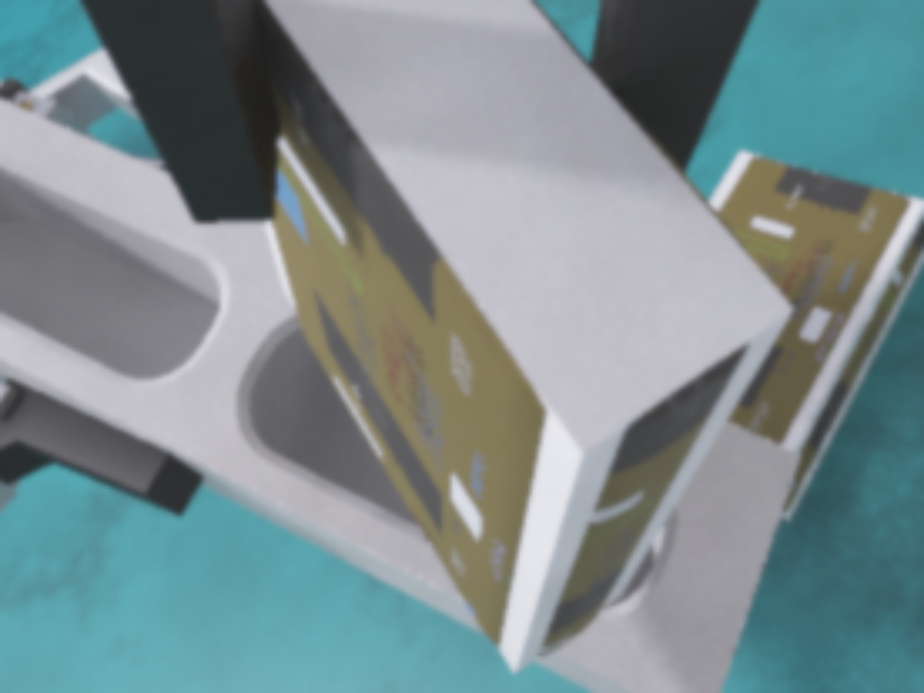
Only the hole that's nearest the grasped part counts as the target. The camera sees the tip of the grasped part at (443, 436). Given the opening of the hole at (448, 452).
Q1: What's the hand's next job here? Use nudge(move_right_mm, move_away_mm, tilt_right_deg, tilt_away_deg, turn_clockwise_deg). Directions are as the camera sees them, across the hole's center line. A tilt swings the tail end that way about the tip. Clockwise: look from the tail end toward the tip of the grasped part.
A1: nudge(0.0, 0.0, -5, 0, -31)
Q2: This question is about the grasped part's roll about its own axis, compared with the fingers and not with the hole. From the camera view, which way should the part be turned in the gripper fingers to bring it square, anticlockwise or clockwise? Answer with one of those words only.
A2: clockwise
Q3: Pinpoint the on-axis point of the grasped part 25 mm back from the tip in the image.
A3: (441, 387)
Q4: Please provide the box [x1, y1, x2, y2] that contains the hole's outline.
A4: [247, 321, 666, 604]
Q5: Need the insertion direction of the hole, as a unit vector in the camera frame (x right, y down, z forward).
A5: [0.07, 0.54, 0.84]
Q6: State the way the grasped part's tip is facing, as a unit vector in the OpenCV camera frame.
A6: [-0.01, 0.57, 0.82]
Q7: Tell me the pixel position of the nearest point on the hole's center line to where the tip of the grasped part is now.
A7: (442, 436)
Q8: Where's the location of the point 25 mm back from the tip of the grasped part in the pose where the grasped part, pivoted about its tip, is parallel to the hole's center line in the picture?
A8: (428, 392)
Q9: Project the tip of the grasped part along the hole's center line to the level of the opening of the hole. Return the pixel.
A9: (448, 452)
